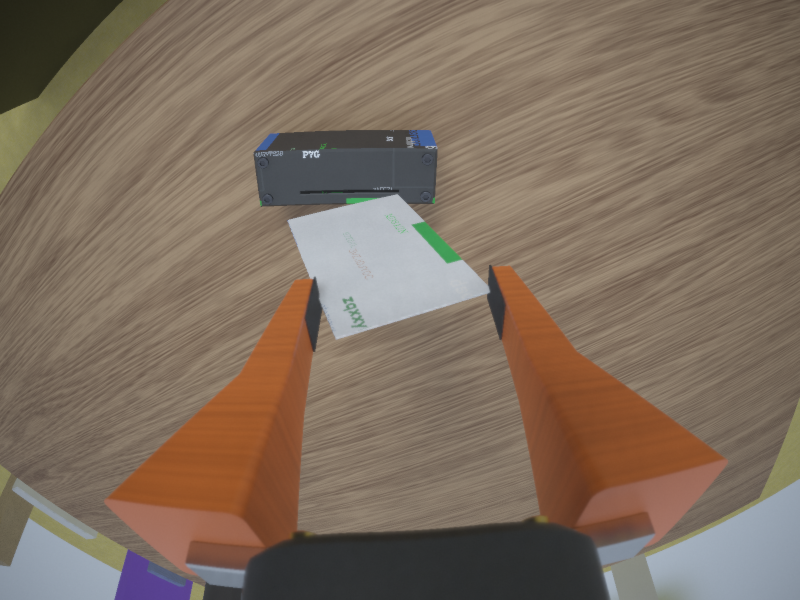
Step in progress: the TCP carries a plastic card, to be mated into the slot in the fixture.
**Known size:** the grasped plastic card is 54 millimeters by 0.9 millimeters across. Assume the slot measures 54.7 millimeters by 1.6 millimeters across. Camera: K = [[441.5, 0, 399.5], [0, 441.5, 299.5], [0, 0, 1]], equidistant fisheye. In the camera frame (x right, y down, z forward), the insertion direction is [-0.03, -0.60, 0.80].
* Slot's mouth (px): (349, 191)
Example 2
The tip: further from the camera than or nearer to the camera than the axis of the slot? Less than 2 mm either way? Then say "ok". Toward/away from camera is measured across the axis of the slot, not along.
Nearer
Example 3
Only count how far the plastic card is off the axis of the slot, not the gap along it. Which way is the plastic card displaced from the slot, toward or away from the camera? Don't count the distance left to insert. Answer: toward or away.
toward
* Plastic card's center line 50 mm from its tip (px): (379, 258)
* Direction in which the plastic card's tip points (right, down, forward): [-0.37, -0.56, 0.74]
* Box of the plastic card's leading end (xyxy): [290, 194, 394, 220]
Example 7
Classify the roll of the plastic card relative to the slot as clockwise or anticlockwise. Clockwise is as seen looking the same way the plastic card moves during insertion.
Anticlockwise
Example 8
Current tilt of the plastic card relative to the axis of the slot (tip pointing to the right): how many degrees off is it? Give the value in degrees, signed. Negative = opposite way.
-20
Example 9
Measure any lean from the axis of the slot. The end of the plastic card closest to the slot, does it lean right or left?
It leans left.
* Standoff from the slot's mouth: 3.76 cm
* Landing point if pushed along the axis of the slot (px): (349, 178)
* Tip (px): (343, 207)
